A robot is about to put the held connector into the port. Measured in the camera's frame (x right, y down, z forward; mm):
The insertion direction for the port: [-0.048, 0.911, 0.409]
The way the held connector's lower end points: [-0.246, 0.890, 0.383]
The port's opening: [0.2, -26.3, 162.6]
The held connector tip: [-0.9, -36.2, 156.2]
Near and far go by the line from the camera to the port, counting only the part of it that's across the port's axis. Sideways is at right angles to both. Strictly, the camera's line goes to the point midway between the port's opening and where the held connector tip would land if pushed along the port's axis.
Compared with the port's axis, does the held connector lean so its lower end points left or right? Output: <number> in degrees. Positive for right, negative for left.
-12
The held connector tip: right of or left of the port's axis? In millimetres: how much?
1.6 mm left
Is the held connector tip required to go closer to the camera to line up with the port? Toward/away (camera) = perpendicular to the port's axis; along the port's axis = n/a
No
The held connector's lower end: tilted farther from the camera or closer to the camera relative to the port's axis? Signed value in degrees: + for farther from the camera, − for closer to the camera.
-1
